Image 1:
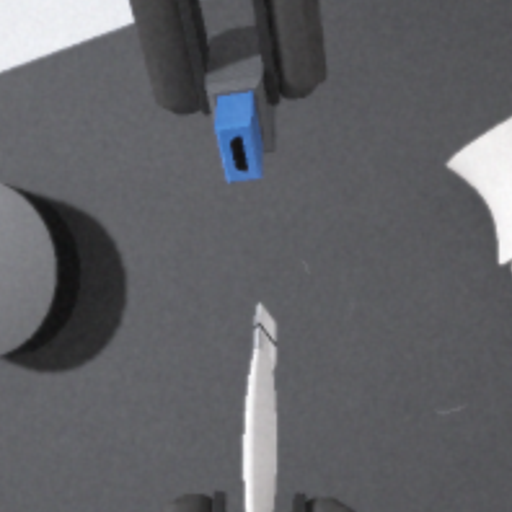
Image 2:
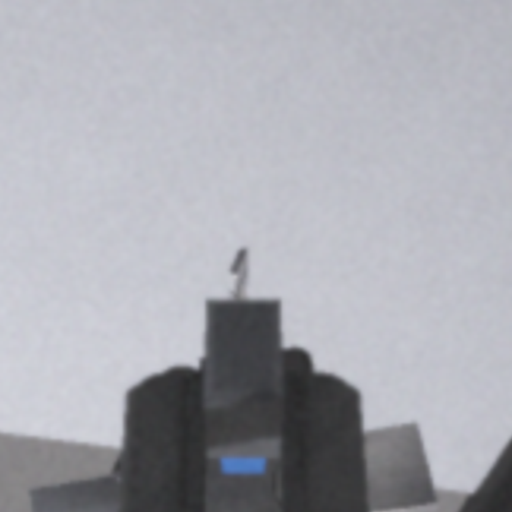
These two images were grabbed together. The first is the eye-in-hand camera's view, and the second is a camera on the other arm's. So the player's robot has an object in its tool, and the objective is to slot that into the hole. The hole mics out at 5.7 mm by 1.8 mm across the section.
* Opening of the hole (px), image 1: [238, 154]
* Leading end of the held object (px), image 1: [264, 314]
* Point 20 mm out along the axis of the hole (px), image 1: [232, 250]
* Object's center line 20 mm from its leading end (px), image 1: [262, 411]
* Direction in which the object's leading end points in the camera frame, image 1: [0.02, -0.78, 0.62]
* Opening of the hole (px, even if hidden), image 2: [243, 438]
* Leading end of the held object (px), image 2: [237, 261]
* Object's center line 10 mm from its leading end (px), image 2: [238, 298]
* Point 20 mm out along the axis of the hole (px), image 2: [243, 496]
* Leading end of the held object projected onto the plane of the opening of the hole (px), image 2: [237, 249]
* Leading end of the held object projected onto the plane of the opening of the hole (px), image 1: [265, 302]
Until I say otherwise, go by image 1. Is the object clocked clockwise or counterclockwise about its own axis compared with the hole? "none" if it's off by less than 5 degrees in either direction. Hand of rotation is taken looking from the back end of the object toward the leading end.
Counterclockwise
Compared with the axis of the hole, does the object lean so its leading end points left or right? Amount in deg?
0.0 degrees
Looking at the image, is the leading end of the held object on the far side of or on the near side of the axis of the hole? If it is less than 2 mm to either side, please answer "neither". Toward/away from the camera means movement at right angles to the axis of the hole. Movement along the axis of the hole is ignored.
Far side
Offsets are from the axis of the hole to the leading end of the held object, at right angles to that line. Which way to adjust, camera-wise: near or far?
Near.
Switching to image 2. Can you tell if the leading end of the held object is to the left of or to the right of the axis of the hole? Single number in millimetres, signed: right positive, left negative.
-1
